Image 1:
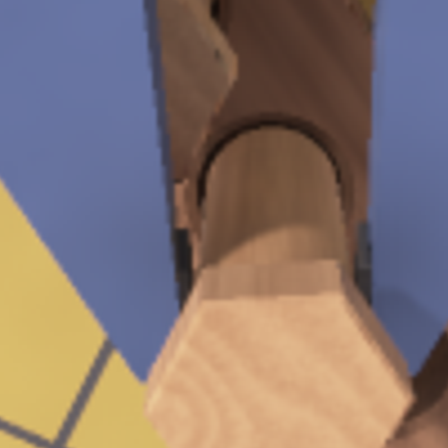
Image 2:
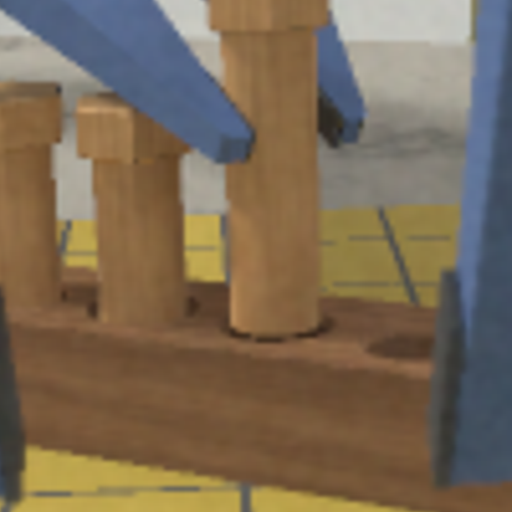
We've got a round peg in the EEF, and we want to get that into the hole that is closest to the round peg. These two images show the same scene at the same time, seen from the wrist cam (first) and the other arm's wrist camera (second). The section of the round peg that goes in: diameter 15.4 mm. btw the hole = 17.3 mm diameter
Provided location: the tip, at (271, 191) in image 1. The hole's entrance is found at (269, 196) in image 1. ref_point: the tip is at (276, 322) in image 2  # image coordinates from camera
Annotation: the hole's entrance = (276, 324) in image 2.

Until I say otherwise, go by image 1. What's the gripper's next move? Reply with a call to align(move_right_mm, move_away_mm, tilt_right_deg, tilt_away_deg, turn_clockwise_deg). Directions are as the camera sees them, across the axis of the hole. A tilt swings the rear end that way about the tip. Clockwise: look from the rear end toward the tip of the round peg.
align(-0.3, 0.6, 0, 0, 0)
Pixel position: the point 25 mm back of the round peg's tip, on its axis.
(274, 265)
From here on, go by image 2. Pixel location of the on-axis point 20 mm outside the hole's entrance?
(273, 208)
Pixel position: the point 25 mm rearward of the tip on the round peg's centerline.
(272, 177)
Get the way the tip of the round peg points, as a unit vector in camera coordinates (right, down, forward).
[0.05, 0.93, 0.35]
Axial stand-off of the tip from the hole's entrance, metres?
0.000 m
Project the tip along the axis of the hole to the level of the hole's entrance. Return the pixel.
(276, 323)
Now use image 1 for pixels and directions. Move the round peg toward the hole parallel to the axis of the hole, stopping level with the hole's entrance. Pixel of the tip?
(271, 191)
